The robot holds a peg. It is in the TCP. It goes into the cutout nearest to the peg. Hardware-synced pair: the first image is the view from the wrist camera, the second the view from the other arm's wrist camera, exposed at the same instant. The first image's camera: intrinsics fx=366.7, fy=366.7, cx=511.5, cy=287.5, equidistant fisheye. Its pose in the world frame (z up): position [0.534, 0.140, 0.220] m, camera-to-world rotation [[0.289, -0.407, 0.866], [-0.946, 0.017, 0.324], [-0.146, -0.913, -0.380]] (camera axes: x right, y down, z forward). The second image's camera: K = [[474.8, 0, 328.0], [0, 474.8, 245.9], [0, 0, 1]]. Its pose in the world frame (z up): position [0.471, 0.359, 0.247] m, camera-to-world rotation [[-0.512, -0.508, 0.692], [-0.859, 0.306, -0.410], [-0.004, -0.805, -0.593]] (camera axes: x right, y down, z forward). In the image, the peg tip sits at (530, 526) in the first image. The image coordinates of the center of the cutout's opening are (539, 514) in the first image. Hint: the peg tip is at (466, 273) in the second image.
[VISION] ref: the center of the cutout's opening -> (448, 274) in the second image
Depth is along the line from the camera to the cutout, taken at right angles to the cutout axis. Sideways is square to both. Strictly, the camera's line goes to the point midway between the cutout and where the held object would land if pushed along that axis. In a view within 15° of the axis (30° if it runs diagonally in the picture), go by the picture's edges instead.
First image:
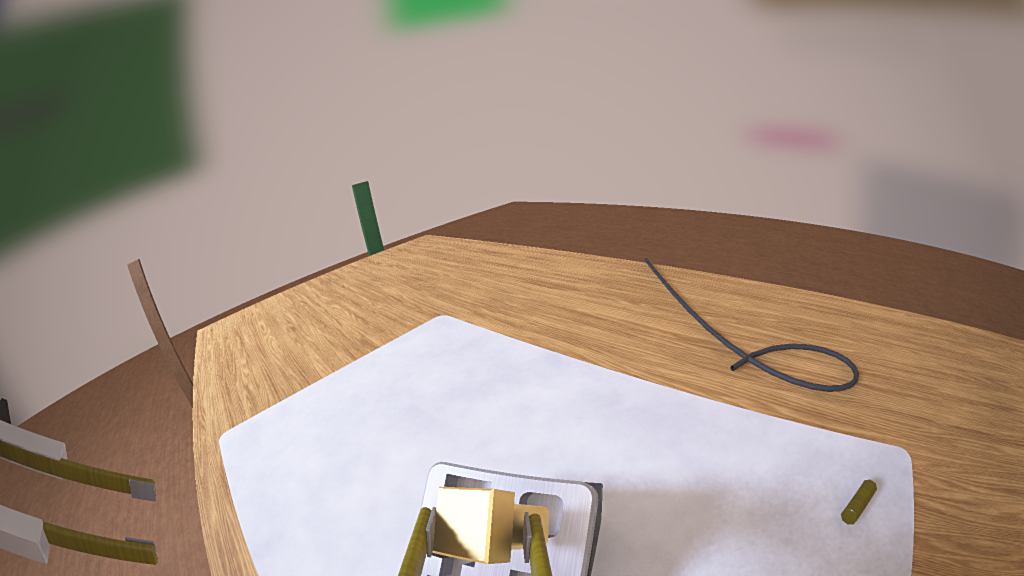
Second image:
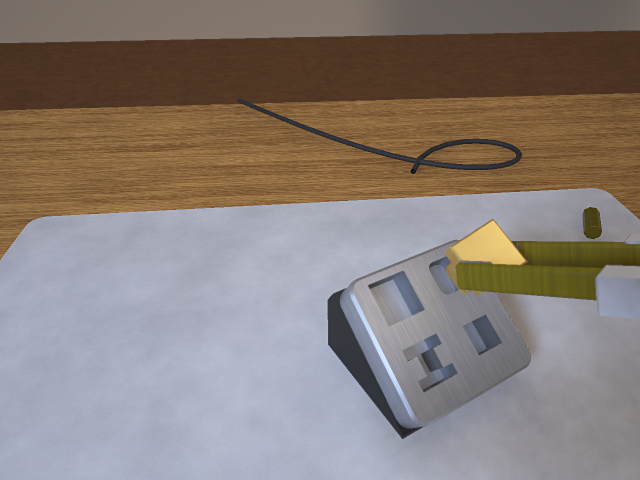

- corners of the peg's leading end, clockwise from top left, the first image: (515, 507), (548, 507), (547, 546), (512, 544)
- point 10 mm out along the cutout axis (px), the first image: (534, 515)
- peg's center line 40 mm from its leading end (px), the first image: (470, 523)
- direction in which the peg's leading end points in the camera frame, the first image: [0.59, 0.51, 0.63]
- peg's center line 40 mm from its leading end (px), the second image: (485, 256)
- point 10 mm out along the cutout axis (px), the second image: (457, 268)
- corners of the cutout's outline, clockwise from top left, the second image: (426, 264), (453, 253), (471, 284), (443, 297)
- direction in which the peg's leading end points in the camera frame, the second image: [0.04, 0.27, 0.96]
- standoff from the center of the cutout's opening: 15.2 mm
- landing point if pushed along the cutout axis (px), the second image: (453, 282)
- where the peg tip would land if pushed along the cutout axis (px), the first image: (537, 525)

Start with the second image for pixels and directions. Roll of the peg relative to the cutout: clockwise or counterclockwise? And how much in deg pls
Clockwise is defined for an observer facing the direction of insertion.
counterclockwise, 7°

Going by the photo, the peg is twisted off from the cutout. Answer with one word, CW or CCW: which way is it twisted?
CCW

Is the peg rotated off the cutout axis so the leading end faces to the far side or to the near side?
far side

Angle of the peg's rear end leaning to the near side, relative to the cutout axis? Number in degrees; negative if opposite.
20

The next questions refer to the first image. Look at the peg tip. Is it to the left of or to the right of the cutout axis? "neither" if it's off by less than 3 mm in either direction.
neither
